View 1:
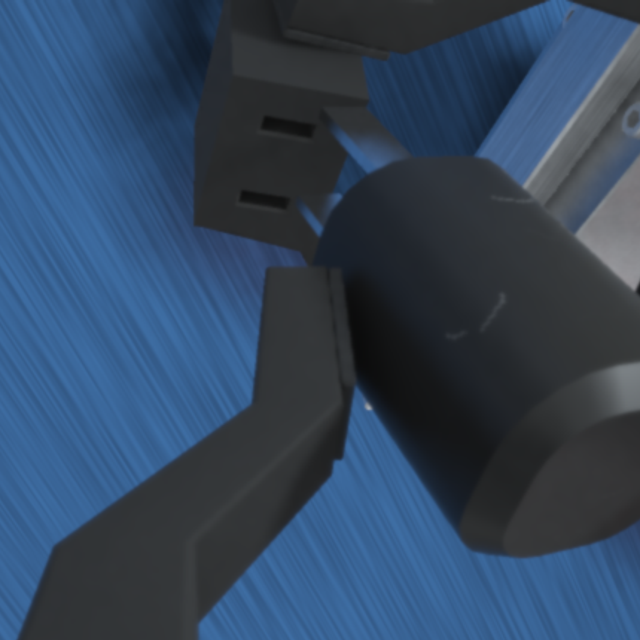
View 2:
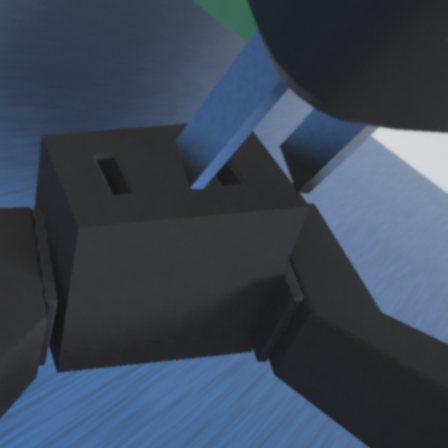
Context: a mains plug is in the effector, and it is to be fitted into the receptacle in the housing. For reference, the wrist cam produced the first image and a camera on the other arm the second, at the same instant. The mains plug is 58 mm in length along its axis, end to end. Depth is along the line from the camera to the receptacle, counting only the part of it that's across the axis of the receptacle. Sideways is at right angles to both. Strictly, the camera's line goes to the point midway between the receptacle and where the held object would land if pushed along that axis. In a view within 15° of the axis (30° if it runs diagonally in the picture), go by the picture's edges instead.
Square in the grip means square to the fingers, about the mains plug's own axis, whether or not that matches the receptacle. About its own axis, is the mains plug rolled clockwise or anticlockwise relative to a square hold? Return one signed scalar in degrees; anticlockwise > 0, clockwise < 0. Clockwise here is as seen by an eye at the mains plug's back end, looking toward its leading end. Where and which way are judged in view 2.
-11

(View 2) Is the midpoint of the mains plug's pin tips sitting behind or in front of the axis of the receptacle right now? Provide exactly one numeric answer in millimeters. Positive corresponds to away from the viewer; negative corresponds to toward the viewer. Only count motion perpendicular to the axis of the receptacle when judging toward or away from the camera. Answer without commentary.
-1.9

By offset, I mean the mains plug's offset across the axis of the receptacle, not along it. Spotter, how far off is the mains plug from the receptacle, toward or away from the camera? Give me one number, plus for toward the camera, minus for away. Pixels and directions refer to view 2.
+1.9 mm

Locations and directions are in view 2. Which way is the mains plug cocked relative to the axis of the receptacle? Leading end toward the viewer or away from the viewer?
away

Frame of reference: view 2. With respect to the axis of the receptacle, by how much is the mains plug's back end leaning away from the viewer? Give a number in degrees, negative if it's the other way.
-12

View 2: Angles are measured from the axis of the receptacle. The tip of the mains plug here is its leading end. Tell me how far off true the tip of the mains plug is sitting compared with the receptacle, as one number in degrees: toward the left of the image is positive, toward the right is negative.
18°

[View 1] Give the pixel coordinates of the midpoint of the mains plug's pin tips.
[328, 155]

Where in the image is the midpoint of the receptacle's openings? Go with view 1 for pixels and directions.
[275, 166]

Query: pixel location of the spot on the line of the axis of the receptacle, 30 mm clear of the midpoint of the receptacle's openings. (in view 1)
[288, 333]

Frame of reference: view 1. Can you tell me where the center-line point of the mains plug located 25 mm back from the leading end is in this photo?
[423, 268]

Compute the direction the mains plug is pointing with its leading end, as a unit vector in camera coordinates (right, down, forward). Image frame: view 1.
[-0.36, -0.65, 0.67]

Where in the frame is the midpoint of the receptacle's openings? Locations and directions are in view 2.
[167, 168]

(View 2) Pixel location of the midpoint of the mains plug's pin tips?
[240, 169]

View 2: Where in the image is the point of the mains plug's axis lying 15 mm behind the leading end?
[327, 71]

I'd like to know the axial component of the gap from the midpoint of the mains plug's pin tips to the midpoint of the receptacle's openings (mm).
3.2 mm

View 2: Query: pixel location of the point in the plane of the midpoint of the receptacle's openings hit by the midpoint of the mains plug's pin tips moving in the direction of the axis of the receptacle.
[233, 192]

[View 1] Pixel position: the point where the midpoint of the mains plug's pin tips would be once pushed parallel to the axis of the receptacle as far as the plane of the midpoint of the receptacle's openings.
[326, 140]
